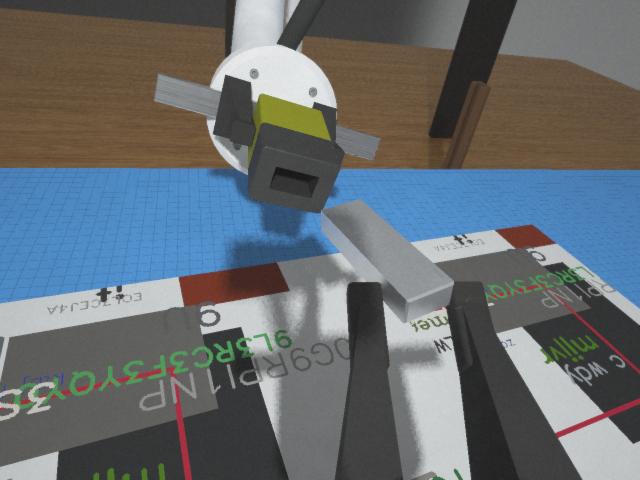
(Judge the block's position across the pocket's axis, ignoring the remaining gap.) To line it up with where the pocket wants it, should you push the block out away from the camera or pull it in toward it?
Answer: Pull in

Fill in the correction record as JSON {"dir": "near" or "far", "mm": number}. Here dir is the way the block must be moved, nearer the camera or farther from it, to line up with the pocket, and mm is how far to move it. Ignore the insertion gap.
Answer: {"dir": "near", "mm": 10.3}

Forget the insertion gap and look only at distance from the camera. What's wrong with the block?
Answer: Too far from the camera.

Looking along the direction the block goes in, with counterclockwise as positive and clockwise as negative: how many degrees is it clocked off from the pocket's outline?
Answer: 20.4°

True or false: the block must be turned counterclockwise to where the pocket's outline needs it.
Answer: False

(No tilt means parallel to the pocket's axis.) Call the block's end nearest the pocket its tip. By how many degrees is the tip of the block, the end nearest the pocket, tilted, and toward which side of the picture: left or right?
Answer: 19.0° to the left

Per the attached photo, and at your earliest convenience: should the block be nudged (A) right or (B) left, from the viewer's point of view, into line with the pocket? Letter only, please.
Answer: B
